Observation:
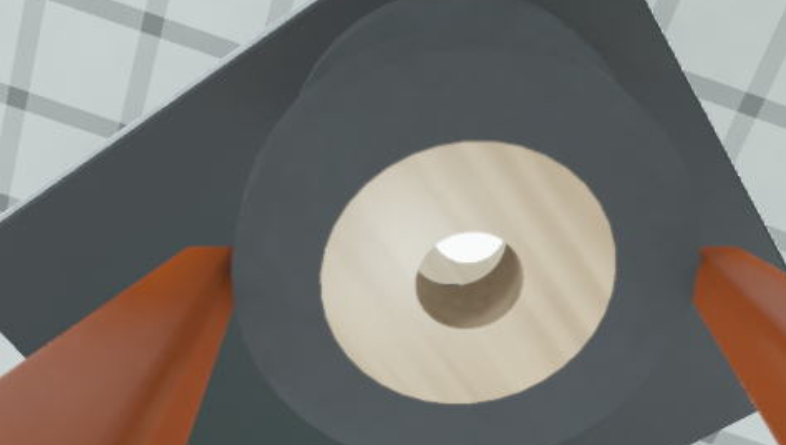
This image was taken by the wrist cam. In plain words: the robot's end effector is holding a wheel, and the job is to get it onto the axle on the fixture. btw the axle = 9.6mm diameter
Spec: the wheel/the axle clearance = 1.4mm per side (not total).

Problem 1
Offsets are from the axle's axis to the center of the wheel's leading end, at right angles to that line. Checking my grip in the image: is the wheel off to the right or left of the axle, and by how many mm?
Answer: Left, 2 mm
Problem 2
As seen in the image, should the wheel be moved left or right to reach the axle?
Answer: Right
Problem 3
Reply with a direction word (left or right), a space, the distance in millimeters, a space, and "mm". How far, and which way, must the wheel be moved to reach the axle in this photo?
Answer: right 2 mm
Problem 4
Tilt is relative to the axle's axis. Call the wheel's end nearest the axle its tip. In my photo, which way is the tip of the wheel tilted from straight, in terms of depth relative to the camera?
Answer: Toward the camera
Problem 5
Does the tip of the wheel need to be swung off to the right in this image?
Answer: Yes.
